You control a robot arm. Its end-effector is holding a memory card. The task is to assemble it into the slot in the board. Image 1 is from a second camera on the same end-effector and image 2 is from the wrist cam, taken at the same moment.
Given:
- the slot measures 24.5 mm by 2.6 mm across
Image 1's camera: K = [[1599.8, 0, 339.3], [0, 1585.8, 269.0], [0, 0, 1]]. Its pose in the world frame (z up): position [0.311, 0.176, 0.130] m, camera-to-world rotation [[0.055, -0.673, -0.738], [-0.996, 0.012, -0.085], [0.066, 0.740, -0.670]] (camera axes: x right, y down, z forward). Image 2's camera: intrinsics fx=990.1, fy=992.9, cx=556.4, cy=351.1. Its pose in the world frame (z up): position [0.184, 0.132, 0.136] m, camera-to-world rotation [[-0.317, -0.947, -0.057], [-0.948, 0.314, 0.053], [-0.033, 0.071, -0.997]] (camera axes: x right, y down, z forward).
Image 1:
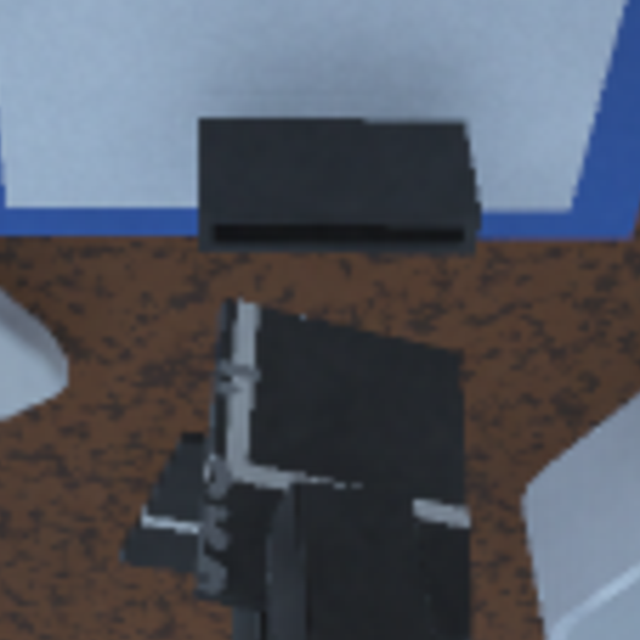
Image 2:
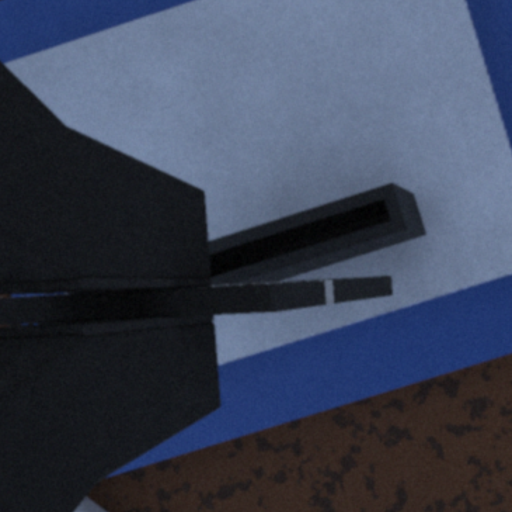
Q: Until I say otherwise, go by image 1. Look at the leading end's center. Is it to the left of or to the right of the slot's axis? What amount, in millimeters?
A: left, 0.6 mm
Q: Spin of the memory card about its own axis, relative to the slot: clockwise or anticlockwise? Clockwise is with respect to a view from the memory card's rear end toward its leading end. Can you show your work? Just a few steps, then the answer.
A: Across its leading end, its midline runs from (222, 302) to (457, 356)
Matched to the slot, that would run from (217, 322) to (464, 338)
So it's rolled about 14° clockwise
So: clockwise
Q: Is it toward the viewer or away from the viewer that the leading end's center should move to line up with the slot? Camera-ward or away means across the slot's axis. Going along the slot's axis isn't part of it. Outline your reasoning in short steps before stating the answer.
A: Image 1: leading end at (341, 330), slot at (339, 234)
Image 2: leading end at (283, 290), slot at (286, 241)
Let g be the gap along the axis, d the offset away from image 1's camera, and s the offset to the right in image 1
s ≈ -0.6 mm
In image 1 it looks 9.3 mm out along the axis: 0.73 g + 0.69 d = 9.3
In image 2 it looks 5.2 mm across the axis (down is positive): 0.85 d - 0.53 s = 5.2
Solving: g = 7.3 mm, d = 5.7 mm
So: toward
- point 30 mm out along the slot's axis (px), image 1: (363, 489)
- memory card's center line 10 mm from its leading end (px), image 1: (340, 411)
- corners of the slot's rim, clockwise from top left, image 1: (213, 224), (465, 226), (462, 244), (212, 243)
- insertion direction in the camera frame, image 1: [-0.07, -0.74, 0.67]
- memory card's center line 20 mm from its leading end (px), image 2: (195, 298)
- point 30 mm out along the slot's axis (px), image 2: (177, 228)
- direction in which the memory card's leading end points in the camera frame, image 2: [0.11, -0.10, 0.99]
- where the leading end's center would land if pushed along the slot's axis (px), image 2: (303, 290)
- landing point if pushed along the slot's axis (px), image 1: (336, 274)
